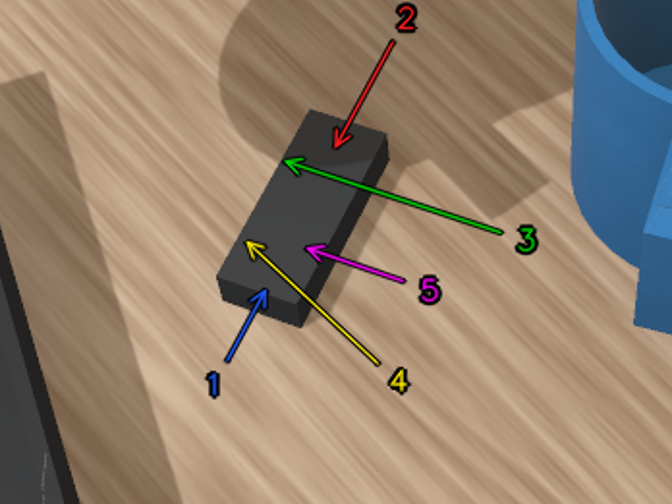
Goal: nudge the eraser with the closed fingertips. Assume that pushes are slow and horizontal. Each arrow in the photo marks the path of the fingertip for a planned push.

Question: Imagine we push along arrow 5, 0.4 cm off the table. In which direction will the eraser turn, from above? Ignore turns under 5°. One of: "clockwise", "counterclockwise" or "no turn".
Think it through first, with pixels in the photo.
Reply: The push goes from (403, 281) to (307, 248).
In the photo, it goes mostly left.
The center of mass is at (305, 216). Projected to the push's height, it's at (306, 220).
The push's line passes below the center of mass.
Pushing left, below the center of mass, turns it clockwise.
Answer: clockwise
